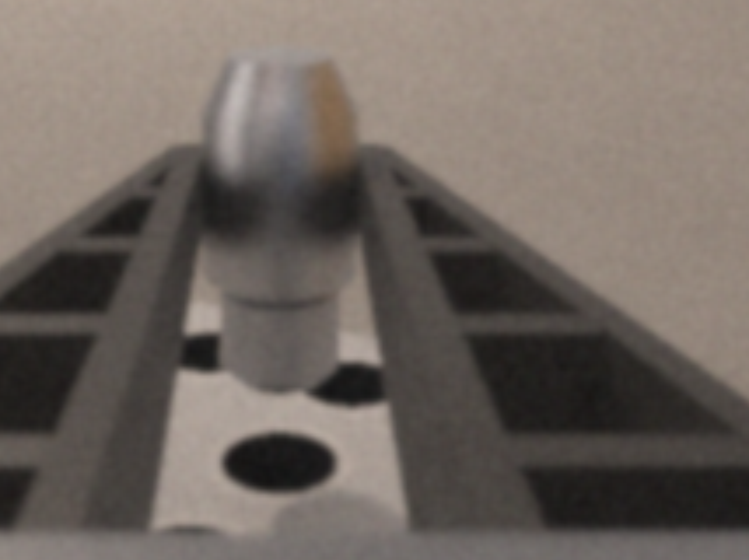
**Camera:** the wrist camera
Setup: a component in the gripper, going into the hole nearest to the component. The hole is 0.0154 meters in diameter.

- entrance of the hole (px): (279, 461)
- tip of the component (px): (279, 374)
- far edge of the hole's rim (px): (279, 431)
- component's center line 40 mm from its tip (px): (280, 66)
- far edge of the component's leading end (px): (279, 356)
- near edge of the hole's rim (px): (279, 495)
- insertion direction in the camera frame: [0.00, 0.99, 0.14]
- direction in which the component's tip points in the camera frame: [0.00, 0.99, 0.14]
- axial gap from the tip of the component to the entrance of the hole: 13 mm
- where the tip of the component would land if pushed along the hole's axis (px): (279, 466)

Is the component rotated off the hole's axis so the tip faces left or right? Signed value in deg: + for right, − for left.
0

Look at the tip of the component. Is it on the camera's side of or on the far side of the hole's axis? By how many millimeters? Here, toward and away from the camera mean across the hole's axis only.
camera's side, 1 mm
